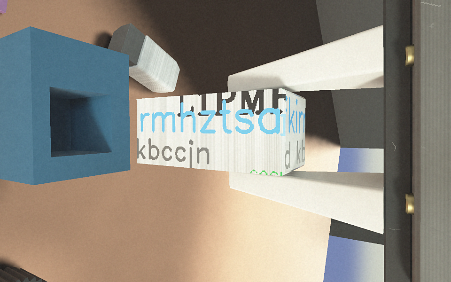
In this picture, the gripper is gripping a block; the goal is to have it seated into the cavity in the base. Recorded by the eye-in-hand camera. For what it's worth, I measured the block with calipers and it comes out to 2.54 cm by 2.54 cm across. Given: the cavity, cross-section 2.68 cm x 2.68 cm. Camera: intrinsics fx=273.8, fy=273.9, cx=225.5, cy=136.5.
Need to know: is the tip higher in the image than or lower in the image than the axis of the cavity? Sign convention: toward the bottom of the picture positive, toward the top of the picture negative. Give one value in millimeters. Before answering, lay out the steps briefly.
Tip at (157, 131), cavity at (83, 122)
Gap along the axis ≈ 23.7 mm
Pushed straight in, it lands at (121, 131)
Its miss has a component of 9.4 px toward the bottom of the picture
Scale that way ≈ 2.22 px/mm
Offset = 9.4 / 2.22 = 4.2 mm
So: +4.2
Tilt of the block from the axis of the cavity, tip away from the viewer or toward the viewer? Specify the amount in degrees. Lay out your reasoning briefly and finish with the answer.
If it were straight, the block would be seen about 46° from end-on
It's seen about 46° from end-on
Its rear end leans 46 - 46 = 0°
So: 0 degrees
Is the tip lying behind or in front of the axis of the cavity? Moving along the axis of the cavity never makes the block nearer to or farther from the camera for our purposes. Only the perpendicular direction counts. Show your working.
Tip at (157, 131), cavity at (83, 122)
Gap along the axis ≈ 23.7 mm
Pushed straight in, it lands at (121, 131)
Its miss has a component of 37.2 px away from the viewer
Scale that way ≈ 1.97 px/mm
Offset = 37.2 / 1.97 = 18.9 mm
So: Behind
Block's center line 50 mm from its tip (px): (265, 131)
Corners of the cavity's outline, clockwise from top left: (49, 86), (111, 94), (112, 152), (51, 157)
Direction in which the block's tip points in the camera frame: [-0.87, -0.02, 0.49]
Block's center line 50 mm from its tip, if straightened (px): (264, 130)
